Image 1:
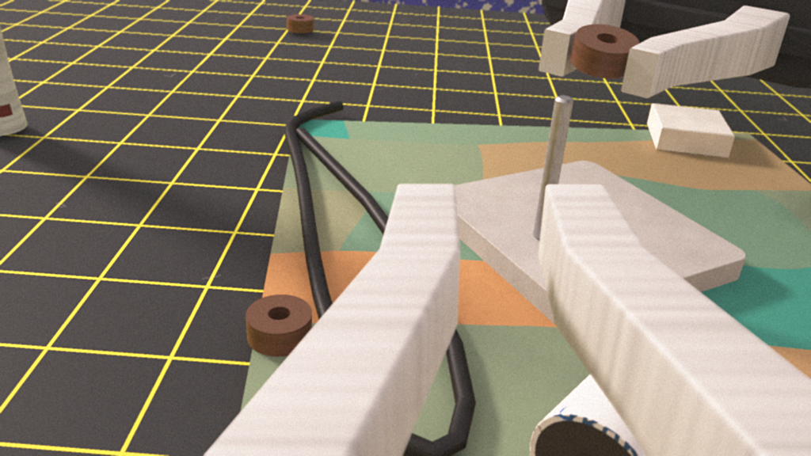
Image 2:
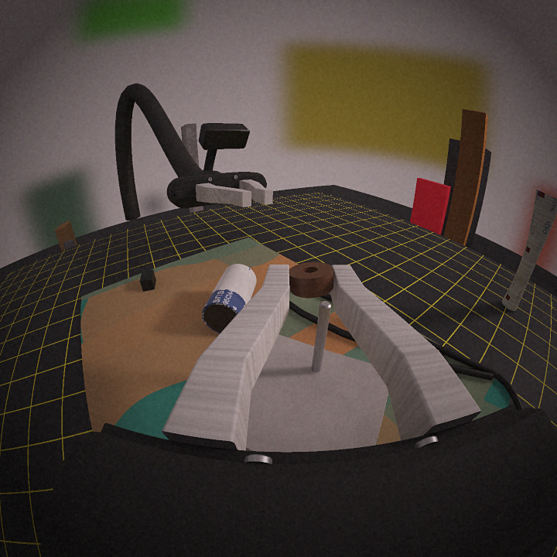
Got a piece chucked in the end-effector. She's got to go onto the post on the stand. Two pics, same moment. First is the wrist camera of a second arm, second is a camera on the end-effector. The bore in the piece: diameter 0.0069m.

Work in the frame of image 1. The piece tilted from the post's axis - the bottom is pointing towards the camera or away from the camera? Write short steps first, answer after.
Bottom at [600, 63]
10 mm back along its center line: [608, 35]
If it were straight, that would be at [606, 33]
The difference has a component of 1.4 px towards the camera
At about 0.75 px/mm, that's 1.4 / 0.75 = 1.9 mm
Its top leans asin(1.9 / 10) = 11° that way, so its bottom points away from the camera
So: Away
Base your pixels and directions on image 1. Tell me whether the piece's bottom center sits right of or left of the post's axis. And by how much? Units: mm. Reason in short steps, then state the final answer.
Bottom at [600, 63], post at [564, 97]
Gap along the axis ≈ 12.7 mm
Pushed straight on, it lands at [593, 100]
Its miss has a component of 28.7 px right
Scale that way ≈ 3.01 px/mm
Offset = 28.7 / 3.01 = 9.5 mm
So: Right, 9.5 mm
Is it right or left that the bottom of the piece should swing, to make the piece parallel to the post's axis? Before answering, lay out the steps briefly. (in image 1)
Bottom at [600, 63]
10 mm back along its center line: [608, 35]
If it were straight, that would be at [606, 33]
The difference has a component of 2.2 px right
At about 3.18 px/mm, that's 2.2 / 3.18 = 0.7 mm
Its top leans asin(0.7 / 10) = 4° that way, so its bottom points left
So: Right
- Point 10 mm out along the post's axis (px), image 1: [569, 68]
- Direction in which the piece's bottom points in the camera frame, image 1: [-0.07, 0.75, 0.66]
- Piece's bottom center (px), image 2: [311, 288]
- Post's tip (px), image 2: [325, 303]
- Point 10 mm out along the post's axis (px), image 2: [327, 287]
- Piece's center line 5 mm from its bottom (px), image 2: [310, 278]
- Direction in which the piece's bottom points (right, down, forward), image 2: [0.14, 0.91, 0.38]
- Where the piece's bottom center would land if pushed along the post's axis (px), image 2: [310, 309]
